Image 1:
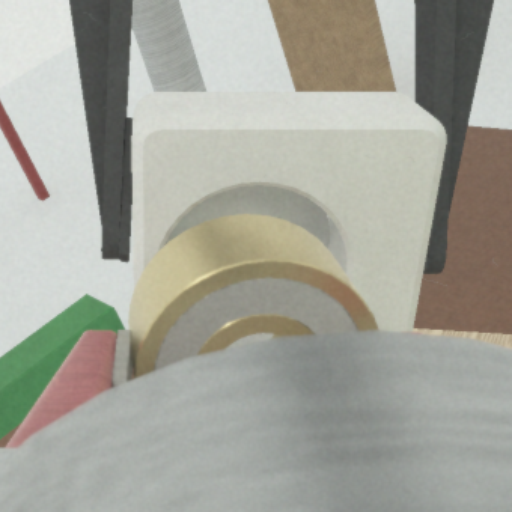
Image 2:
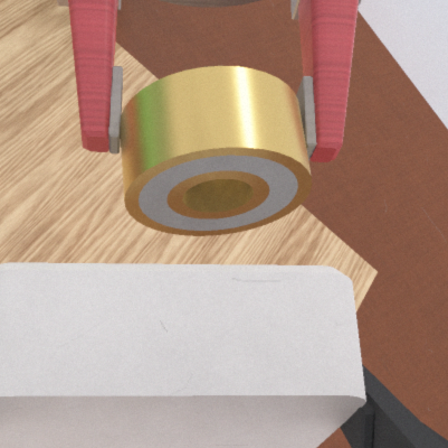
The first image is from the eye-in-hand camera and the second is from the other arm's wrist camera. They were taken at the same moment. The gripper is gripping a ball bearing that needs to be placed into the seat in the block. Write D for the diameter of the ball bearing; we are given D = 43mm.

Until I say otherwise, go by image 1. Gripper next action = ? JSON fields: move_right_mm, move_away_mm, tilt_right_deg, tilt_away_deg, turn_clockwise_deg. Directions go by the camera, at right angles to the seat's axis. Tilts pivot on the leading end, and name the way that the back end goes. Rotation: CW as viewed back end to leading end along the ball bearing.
{"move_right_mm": 5.0, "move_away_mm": 7.2, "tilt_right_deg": -4, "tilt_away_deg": 0, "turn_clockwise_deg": 0}

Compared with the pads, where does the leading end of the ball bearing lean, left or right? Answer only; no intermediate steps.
left
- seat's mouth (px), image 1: (253, 278)
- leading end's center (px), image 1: (238, 318)
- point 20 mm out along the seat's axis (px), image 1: (265, 319)
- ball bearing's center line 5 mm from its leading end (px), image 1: (243, 331)
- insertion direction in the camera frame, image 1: [-0.02, -0.48, 0.88]
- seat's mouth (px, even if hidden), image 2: (189, 327)
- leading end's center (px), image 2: (218, 196)
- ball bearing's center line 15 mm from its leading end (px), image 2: (211, 140)
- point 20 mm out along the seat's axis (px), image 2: (187, 244)
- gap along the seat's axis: 0.0297 m
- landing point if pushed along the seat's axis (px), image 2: (223, 319)
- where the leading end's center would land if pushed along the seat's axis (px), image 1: (225, 256)

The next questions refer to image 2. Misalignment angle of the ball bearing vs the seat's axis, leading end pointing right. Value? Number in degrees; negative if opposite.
+4

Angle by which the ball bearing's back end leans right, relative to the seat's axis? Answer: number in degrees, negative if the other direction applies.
-4
